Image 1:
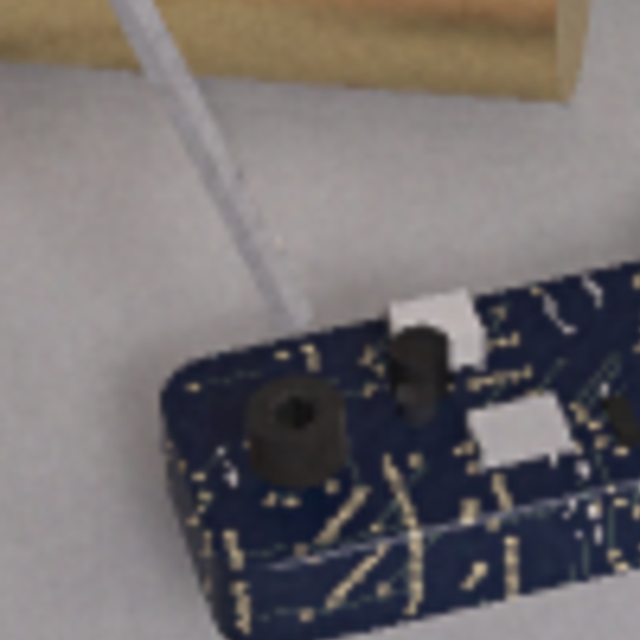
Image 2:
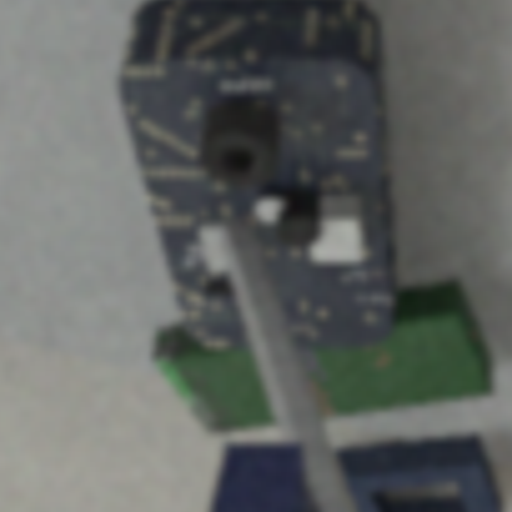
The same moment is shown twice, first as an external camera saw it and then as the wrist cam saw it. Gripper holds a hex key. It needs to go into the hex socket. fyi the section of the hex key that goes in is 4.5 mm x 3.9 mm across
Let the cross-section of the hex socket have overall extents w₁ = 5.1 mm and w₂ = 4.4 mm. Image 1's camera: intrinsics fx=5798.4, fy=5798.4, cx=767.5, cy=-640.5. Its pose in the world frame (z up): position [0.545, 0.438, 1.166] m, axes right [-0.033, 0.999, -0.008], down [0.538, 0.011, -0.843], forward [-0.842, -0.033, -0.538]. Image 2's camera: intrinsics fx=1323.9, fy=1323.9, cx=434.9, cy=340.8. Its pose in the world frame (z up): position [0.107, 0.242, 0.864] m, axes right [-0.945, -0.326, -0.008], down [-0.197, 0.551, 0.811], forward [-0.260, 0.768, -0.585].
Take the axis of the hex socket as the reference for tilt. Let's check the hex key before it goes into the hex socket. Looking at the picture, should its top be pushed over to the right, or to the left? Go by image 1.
Right
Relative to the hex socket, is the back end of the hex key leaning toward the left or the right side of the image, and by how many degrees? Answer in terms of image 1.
Toward the left side, 21 degrees
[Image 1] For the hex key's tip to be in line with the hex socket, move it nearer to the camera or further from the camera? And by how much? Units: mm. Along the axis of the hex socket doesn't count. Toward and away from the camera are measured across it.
1 mm nearer
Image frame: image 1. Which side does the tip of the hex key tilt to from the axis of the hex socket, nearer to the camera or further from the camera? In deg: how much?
14° nearer
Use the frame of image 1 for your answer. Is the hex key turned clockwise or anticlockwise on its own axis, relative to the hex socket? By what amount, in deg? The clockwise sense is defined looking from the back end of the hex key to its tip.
Can't tell exactly from this view: probably between 27° clockwise and 8° anticlockwise. I'd look again from closer, or from another side.
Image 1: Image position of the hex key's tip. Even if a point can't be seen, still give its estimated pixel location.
[297, 324]
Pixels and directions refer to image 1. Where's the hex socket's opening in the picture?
[295, 409]
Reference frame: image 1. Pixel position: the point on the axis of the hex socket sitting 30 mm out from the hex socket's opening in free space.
[280, 191]
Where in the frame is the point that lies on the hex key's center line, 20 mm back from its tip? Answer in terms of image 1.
[217, 167]
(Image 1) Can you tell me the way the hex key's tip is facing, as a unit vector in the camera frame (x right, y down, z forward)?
[0.39, 0.86, 0.33]
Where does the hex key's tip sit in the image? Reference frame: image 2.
[235, 232]
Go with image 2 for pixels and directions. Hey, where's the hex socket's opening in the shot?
[238, 162]
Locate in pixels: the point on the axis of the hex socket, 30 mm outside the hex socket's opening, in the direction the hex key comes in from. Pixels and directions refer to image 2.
[213, 350]
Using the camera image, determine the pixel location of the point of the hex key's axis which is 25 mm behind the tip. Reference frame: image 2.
[272, 342]
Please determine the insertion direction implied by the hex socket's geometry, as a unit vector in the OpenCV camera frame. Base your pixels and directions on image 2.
[0.01, -0.81, 0.59]
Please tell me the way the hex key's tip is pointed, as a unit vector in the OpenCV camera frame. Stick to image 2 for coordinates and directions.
[-0.29, -0.55, 0.78]
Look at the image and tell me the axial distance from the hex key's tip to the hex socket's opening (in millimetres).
11
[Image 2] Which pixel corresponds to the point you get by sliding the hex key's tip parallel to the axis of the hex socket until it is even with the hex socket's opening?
[243, 167]
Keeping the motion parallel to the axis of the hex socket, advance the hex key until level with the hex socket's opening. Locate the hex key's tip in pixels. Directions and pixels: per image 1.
[303, 403]
